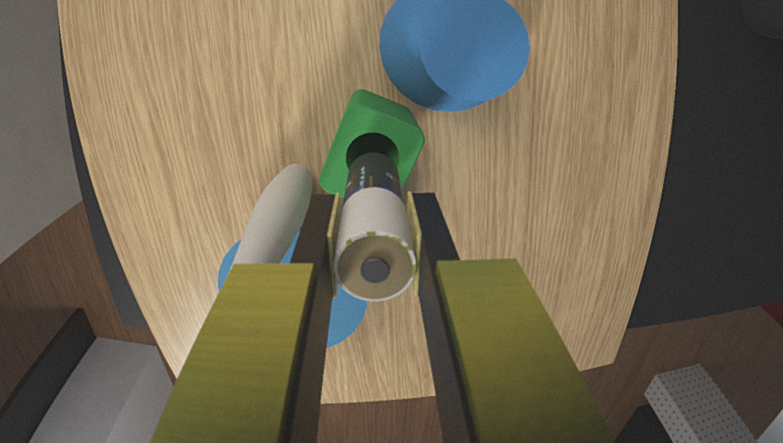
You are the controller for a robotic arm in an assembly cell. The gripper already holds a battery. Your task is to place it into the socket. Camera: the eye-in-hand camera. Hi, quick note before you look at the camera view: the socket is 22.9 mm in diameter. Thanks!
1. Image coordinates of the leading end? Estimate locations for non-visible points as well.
(373,176)
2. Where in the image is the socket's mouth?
(372,158)
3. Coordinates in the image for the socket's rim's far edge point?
(372,183)
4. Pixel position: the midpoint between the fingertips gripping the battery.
(374,219)
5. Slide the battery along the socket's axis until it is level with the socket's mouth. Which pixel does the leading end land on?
(373,170)
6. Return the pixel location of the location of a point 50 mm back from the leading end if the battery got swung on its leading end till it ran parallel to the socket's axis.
(374,232)
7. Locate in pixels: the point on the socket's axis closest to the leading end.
(372,163)
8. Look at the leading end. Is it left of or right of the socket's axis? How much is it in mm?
Right, 0.3 mm
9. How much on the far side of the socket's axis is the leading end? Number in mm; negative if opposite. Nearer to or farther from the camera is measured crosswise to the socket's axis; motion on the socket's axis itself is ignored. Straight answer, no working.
5.6
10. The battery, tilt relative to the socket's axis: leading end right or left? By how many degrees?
0°
